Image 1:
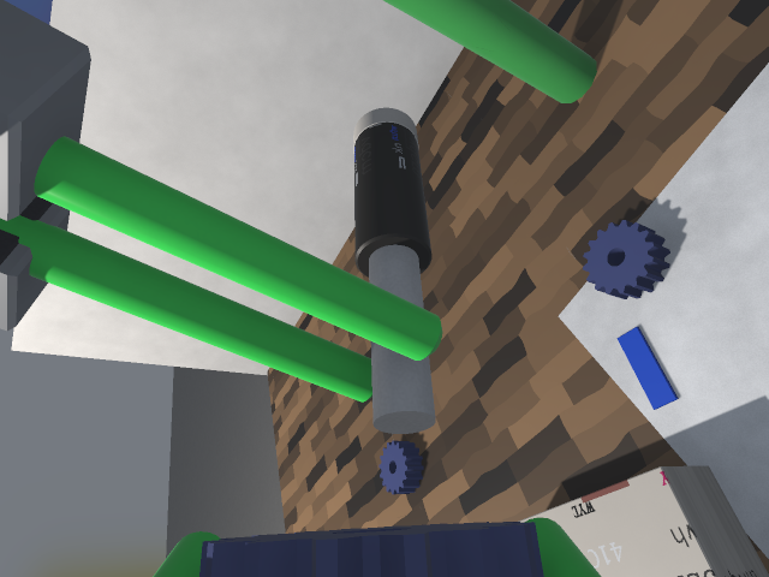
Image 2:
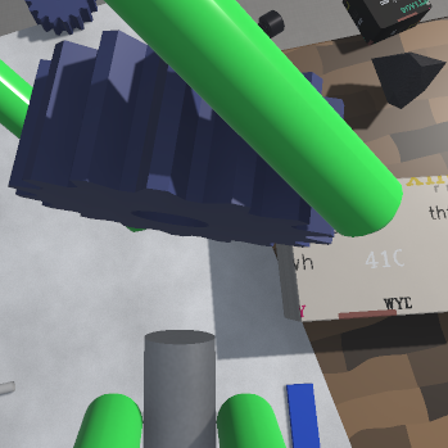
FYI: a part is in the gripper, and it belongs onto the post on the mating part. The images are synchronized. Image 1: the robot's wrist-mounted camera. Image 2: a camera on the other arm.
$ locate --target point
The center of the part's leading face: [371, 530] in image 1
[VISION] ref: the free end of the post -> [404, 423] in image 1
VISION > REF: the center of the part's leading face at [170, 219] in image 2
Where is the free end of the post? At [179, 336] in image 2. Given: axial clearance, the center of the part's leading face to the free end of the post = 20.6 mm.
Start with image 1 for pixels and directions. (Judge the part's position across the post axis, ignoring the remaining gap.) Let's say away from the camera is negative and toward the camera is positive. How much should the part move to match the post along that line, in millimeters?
-6.4 mm
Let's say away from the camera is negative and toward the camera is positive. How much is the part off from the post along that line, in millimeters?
+6.4 mm
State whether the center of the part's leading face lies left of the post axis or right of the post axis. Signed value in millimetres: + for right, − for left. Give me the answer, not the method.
-7.0
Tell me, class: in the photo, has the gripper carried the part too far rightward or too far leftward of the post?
It has carried it too far leftward.
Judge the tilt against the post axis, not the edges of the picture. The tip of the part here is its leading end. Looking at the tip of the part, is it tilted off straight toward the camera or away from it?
Toward
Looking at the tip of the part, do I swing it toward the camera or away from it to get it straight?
Away
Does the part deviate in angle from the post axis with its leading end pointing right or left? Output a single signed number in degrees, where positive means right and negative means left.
0
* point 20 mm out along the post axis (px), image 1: [411, 531]
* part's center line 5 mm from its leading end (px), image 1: [372, 564]
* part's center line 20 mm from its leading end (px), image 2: [188, 108]
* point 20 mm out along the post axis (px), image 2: [179, 223]
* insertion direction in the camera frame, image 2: [0.00, 0.99, -0.16]
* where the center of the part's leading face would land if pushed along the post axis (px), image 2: [169, 348]
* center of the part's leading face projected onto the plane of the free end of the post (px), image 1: [368, 412]
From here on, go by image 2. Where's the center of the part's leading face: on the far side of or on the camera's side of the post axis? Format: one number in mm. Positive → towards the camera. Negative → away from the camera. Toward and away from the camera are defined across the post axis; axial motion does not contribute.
+9.3
